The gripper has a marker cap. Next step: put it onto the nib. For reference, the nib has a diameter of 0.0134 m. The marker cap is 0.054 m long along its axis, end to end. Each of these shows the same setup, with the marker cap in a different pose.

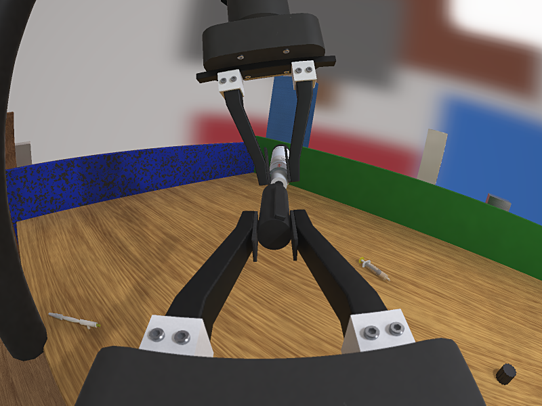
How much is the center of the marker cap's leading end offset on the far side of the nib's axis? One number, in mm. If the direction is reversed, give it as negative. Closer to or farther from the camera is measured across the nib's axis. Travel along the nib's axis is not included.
0.8

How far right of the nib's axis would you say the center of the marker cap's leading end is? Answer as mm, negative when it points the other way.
-2.1

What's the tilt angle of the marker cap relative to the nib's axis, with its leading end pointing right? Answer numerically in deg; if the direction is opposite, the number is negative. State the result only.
-2

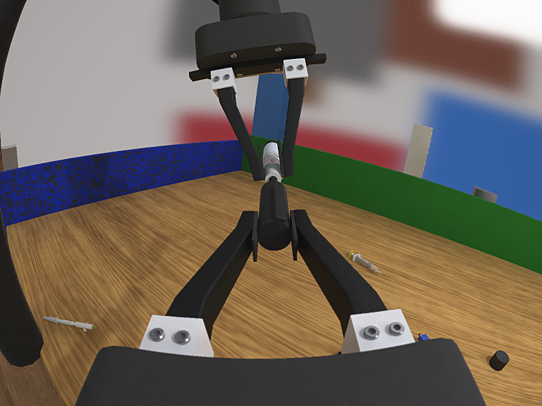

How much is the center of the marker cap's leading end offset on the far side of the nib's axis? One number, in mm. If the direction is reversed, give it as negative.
0.0

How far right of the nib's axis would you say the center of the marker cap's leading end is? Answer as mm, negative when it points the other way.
0.0

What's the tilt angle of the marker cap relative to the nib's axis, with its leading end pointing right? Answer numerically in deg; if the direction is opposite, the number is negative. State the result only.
0

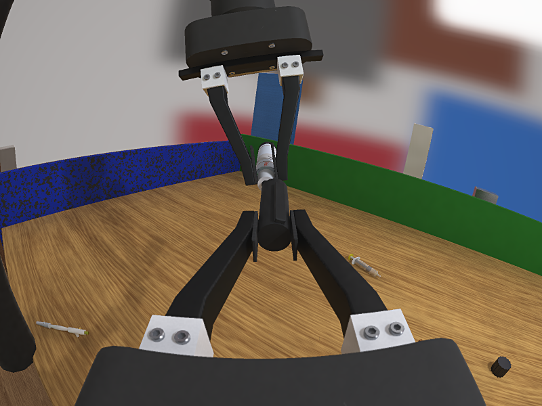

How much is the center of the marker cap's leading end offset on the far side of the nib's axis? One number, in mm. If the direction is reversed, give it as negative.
-0.3

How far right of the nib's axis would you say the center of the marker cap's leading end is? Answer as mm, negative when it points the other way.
5.7

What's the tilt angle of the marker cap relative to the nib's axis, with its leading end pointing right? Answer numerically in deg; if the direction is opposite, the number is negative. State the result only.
1

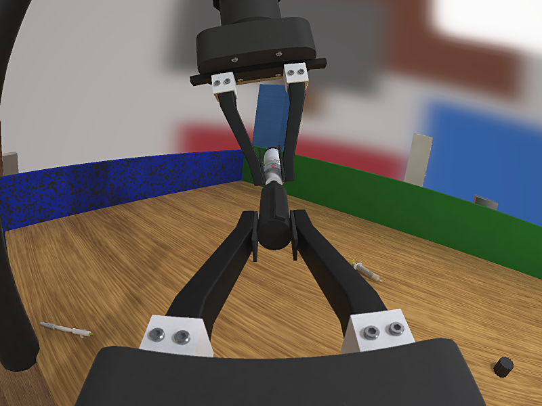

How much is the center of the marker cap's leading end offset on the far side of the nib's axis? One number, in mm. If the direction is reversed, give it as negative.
0.0

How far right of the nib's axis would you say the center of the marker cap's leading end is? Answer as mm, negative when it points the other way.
-0.2

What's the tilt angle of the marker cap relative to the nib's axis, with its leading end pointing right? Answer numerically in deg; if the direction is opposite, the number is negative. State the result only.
0

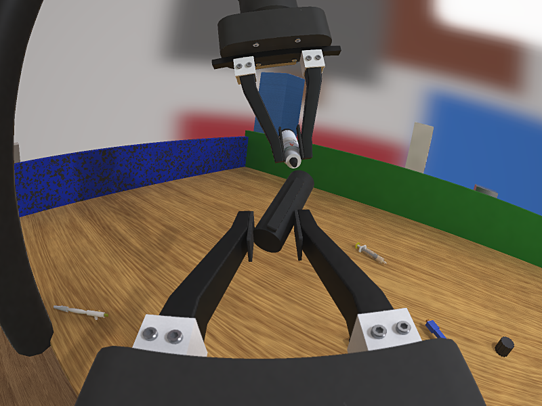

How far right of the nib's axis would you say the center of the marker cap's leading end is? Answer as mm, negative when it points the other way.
1.7

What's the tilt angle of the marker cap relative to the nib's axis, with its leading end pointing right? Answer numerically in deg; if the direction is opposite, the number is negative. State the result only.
28

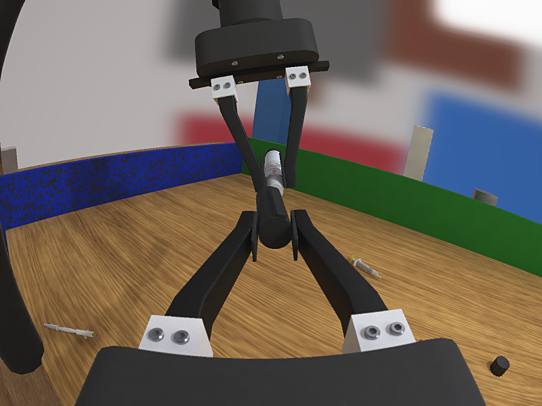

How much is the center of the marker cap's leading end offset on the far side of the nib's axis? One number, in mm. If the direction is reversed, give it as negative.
-2.5

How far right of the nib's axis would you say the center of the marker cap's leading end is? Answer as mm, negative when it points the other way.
-4.6

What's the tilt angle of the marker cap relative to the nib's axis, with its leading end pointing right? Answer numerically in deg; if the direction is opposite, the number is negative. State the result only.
-4

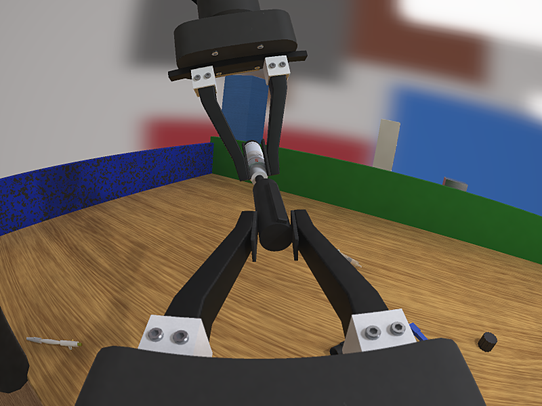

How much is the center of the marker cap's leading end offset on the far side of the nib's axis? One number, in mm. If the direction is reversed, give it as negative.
0.6

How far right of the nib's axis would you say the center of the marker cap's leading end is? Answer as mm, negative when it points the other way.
2.3

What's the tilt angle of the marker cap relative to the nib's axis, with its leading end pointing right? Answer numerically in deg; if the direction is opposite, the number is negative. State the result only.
1

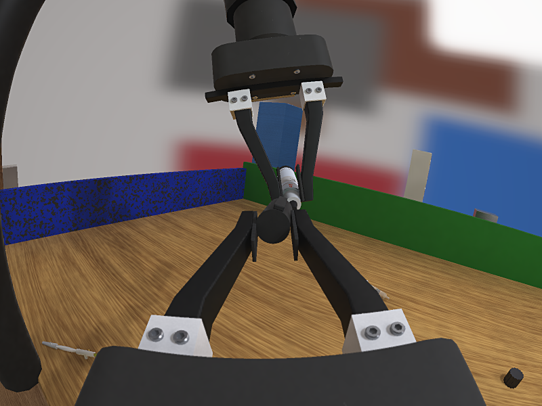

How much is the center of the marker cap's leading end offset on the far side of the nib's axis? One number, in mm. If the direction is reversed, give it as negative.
-1.9

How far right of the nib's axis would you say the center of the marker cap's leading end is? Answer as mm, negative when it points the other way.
-9.7

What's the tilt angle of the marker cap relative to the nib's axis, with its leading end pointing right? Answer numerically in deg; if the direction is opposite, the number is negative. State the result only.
4
